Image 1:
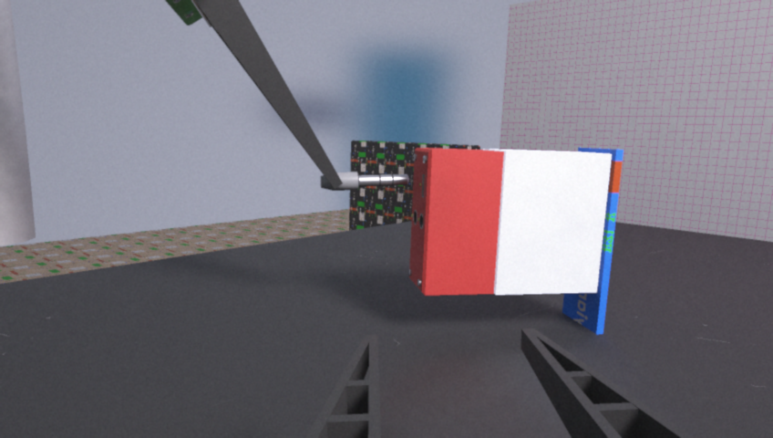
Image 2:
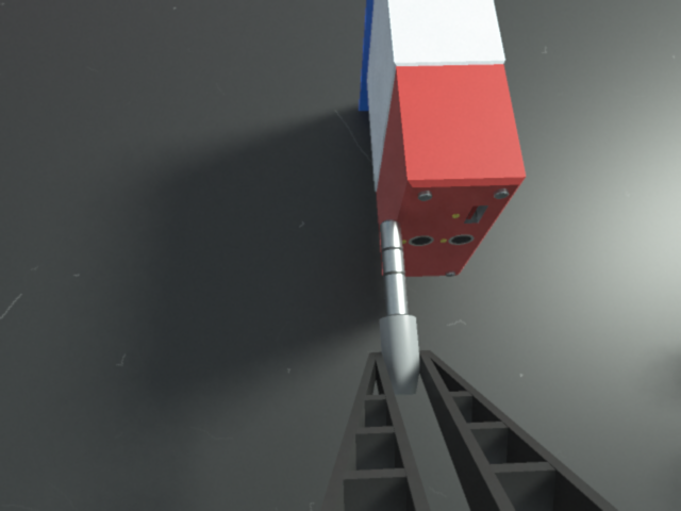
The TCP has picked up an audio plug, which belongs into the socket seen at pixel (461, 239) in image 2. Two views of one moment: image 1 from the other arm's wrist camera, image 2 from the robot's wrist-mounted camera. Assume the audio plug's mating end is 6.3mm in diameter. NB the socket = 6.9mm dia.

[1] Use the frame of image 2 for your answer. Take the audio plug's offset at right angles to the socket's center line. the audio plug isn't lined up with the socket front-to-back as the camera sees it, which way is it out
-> forward, toward the camera
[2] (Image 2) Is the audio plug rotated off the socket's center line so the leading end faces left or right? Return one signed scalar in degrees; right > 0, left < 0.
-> 0
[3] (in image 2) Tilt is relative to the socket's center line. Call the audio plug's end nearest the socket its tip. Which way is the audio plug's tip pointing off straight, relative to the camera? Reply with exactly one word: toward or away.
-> toward
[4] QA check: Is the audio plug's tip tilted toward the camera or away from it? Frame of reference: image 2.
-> The tip is tilted 2° toward the camera.
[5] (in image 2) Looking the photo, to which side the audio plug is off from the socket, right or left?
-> Left
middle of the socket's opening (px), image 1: (421,221)
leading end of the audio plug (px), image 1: (407,179)
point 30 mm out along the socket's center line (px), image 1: (367,220)
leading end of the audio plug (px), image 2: (389,222)
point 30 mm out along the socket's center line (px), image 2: (472,324)
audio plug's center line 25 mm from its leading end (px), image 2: (396,302)
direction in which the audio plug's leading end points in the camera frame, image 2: [-0.04, -0.94, 0.33]
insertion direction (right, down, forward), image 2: [-0.04, -0.93, 0.37]
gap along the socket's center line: 2.2 mm
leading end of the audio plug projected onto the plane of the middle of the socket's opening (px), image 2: (389,215)
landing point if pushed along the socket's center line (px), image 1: (411,179)
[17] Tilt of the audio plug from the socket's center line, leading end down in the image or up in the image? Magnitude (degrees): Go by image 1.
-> 3° up
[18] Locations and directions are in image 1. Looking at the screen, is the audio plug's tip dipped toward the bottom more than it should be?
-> No
